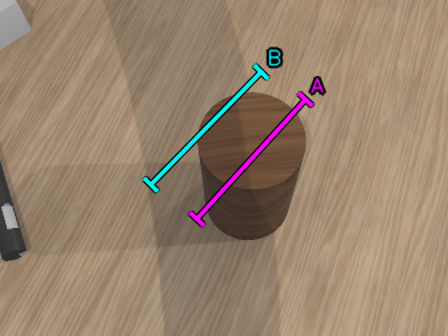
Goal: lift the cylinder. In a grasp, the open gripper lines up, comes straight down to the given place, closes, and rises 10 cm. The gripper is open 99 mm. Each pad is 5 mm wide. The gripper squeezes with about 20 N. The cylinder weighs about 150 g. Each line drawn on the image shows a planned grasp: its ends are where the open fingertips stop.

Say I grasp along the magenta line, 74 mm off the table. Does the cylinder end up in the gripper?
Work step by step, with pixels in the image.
Open fingertips: (196, 218) and (305, 99)
Way in: clear.
The fingers overlap it by 20 mm from their tips.
Width at the pads: 58 mm
Once gripped, the pads press on it head-on.
Weight: about 150 g
Center of mass: (249, 172), 2 mm horizontally from the middle of where it's gripped
The pads can hold that.
Answer: Yes.
